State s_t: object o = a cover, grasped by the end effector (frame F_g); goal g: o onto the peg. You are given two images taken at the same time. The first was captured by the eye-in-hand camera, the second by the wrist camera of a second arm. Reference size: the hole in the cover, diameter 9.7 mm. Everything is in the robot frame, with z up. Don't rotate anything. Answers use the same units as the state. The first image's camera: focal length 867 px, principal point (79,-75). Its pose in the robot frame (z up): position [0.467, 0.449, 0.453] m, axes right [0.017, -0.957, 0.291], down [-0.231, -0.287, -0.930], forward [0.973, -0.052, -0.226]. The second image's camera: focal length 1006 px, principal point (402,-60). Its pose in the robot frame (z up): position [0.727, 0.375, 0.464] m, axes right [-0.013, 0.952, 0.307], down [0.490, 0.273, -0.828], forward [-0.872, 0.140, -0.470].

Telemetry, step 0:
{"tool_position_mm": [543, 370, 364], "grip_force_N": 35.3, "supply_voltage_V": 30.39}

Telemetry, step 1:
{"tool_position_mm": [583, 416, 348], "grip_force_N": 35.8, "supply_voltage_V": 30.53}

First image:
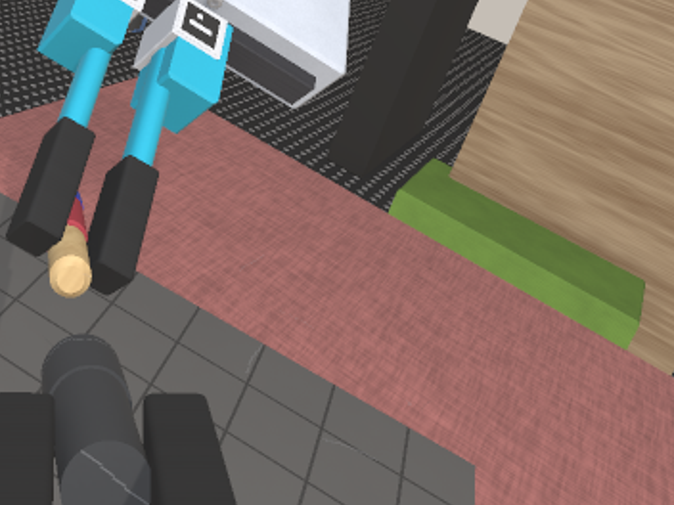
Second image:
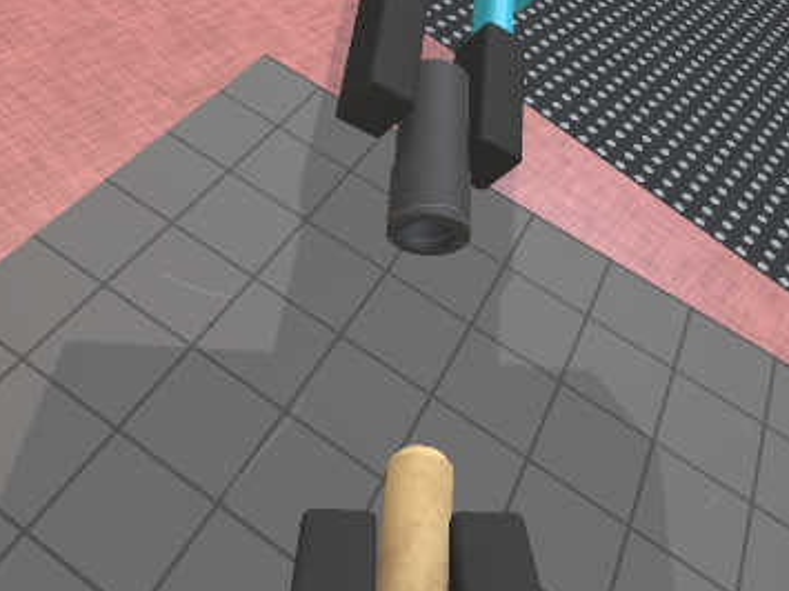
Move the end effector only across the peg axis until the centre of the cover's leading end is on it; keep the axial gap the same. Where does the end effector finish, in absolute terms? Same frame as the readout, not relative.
[584, 417, 350]

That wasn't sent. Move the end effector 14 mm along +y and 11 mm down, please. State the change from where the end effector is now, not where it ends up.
[0, 14, -11]
